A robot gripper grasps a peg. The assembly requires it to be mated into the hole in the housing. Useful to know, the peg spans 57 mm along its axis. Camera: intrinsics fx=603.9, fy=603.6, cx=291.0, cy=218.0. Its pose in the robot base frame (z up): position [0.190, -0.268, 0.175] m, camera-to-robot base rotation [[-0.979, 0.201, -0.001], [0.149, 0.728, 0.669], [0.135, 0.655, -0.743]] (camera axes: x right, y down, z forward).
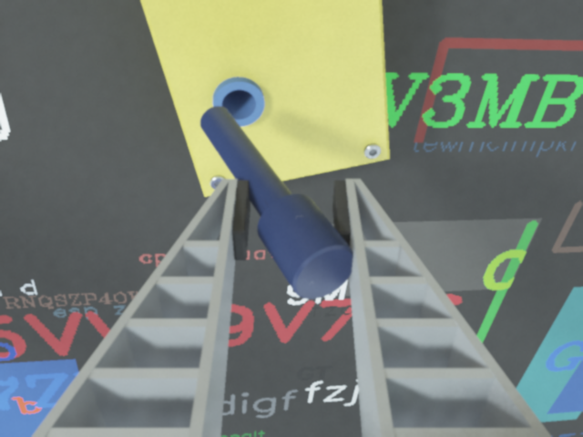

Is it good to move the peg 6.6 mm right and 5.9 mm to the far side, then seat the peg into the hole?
Not yet. Tilt the peg's back end 18° left, pivoting on its tip. Then make that move, and push it straight in.

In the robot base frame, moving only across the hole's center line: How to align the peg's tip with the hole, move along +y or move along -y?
+y

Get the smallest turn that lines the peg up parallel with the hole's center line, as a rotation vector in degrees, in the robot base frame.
[3, 18, 0]

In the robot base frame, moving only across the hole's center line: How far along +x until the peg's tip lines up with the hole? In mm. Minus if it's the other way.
-5.8

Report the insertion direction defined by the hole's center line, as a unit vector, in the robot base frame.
[0.00, 0.00, -1.00]
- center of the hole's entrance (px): (238, 104)
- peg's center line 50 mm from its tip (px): (308, 249)
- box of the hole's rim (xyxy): [221, 89, 255, 119]
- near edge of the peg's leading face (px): (212, 107)
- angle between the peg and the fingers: 26°
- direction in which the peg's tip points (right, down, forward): [-0.44, -0.60, 0.67]
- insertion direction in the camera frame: [-0.14, -0.66, 0.74]
